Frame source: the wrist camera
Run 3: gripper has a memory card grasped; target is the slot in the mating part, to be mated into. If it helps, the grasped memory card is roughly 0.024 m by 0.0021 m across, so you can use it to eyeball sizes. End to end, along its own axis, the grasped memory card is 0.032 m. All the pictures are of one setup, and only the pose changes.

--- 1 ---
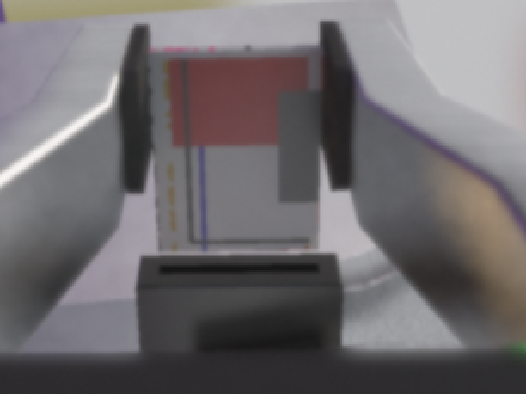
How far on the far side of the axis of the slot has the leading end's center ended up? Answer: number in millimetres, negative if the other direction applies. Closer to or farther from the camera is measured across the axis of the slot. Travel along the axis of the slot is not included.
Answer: 0.0
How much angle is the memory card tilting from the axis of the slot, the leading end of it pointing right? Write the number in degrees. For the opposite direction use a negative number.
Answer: 0
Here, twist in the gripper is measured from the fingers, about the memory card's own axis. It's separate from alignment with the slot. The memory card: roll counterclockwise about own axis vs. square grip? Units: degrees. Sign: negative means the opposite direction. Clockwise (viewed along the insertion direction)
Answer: 0
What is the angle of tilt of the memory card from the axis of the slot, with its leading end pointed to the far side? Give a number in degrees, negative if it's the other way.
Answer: 0
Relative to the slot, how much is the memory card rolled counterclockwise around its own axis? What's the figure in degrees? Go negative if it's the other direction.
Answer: 0
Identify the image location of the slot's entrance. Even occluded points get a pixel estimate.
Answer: (238, 268)
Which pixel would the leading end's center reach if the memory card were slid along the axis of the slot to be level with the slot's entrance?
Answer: (238, 268)
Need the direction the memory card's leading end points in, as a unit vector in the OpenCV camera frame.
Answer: [0.03, 0.93, 0.37]

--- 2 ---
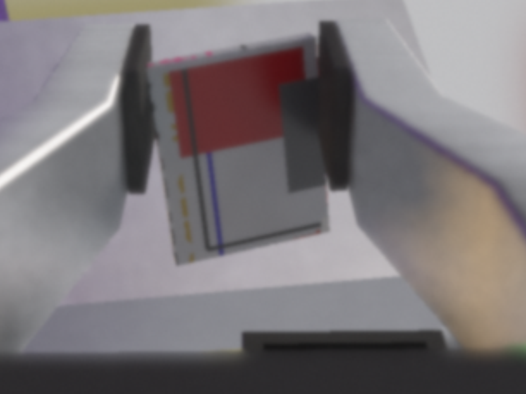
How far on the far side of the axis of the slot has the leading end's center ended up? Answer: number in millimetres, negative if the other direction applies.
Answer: 6.4
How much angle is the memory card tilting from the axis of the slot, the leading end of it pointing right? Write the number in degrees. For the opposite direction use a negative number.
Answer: 5
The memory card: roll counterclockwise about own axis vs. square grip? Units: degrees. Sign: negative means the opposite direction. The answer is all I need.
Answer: 14
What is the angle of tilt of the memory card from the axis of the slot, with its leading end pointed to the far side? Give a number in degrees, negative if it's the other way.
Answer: 1
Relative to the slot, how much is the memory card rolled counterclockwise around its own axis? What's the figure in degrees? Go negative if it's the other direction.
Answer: 14
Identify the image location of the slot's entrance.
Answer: (345, 347)
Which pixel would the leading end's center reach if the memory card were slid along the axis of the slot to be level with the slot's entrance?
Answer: (253, 318)
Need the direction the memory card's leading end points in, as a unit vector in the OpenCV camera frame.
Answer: [0.11, 0.91, 0.39]

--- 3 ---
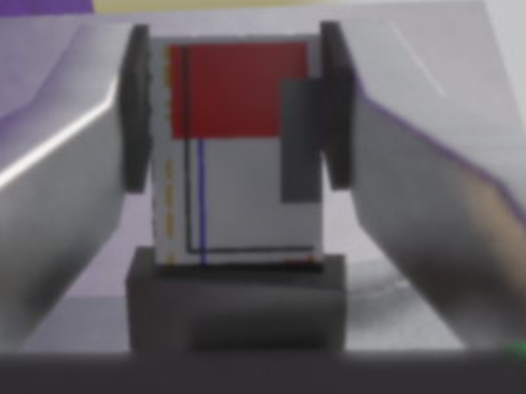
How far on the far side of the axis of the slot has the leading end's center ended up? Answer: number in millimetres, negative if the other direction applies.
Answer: 0.1
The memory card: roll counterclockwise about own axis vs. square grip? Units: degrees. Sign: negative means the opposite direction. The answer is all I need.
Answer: 3
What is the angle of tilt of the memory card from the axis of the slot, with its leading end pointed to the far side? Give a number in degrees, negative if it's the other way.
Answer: -18
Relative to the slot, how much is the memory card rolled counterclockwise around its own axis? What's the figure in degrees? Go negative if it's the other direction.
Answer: 9
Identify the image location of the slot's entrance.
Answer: (237, 265)
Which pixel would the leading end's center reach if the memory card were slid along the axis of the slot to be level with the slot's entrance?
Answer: (238, 264)
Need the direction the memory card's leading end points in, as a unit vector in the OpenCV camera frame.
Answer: [0.02, 1.00, 0.07]

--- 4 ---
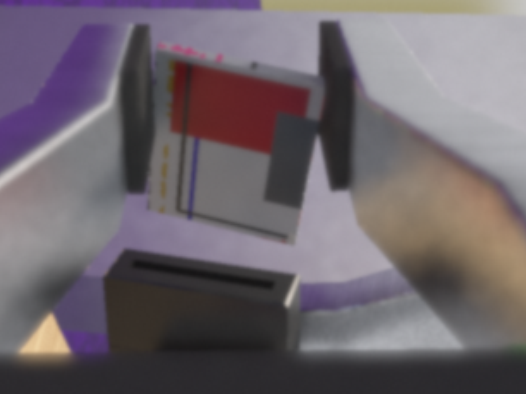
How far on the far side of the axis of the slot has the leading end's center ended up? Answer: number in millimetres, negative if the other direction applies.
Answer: 0.0
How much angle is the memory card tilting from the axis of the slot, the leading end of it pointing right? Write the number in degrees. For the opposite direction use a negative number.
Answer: -6
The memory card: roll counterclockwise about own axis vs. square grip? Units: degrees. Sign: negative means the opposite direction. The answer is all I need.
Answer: -14
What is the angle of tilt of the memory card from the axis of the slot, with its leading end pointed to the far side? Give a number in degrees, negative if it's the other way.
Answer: 17
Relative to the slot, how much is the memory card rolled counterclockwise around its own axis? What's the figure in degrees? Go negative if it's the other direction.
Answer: 4
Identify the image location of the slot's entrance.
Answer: (200, 274)
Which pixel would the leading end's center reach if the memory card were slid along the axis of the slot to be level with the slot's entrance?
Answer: (222, 273)
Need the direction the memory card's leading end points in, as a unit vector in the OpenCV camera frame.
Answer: [-0.07, 0.78, 0.62]

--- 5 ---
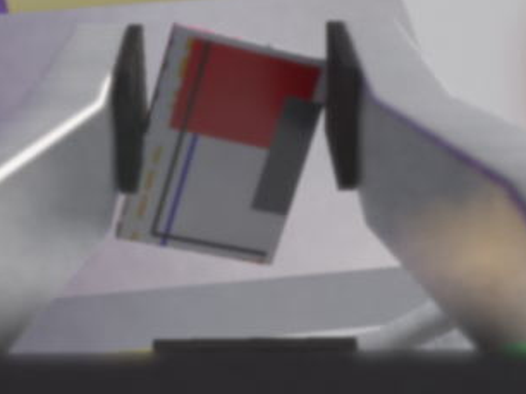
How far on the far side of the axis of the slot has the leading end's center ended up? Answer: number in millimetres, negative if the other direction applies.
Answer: 5.5
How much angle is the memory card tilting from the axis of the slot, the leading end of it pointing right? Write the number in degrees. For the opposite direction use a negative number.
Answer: -18
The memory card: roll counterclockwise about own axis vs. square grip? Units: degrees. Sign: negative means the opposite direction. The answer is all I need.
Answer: 14
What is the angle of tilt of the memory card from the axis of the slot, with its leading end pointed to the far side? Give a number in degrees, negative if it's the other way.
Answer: -10
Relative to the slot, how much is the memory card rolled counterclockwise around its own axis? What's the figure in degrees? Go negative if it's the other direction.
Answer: 12
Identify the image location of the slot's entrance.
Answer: (255, 355)
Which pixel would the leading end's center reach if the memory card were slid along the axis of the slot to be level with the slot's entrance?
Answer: (197, 333)
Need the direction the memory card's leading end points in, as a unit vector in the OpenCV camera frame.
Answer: [-0.28, 0.94, 0.22]

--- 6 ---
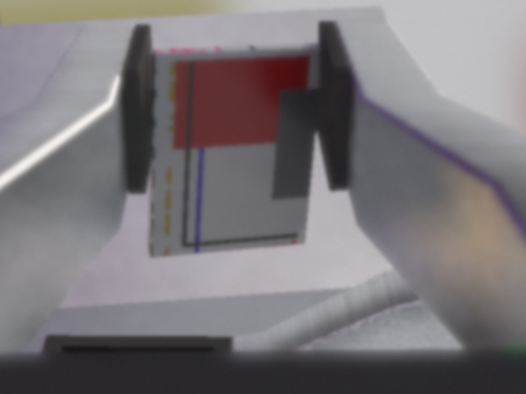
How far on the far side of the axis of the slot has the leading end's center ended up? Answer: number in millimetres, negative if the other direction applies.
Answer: -1.2
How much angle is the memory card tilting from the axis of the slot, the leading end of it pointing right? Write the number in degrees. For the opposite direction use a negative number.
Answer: -3
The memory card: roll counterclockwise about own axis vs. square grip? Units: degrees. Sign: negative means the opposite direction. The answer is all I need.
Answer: 15
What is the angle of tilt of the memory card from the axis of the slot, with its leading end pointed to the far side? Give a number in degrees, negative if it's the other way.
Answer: 0
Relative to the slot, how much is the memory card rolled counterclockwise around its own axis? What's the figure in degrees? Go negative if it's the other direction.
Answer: 15
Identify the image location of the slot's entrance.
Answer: (137, 351)
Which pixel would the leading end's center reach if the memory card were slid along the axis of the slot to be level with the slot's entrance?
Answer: (227, 353)
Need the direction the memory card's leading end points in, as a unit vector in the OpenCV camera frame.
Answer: [-0.05, 0.93, 0.38]

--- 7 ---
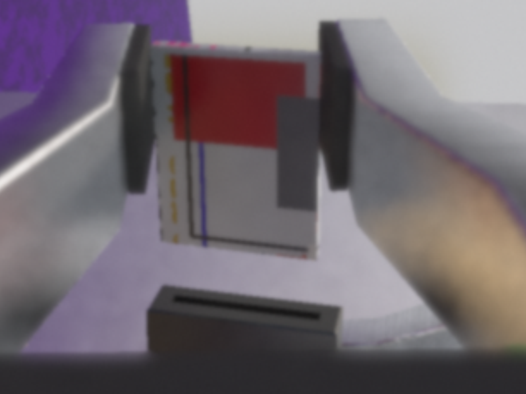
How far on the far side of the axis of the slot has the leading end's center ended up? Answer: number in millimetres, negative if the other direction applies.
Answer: -7.0
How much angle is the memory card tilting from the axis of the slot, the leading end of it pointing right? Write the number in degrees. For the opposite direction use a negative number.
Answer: 1
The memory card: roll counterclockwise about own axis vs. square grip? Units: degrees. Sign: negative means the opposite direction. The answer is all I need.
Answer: -14
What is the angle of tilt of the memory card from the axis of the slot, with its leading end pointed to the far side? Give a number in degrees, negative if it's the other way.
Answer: 6
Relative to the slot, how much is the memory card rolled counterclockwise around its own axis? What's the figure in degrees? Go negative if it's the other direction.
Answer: -1
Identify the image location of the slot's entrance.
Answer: (245, 307)
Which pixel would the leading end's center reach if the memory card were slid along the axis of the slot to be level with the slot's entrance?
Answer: (238, 330)
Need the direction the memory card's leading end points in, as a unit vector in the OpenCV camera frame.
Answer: [0.03, 0.93, 0.37]
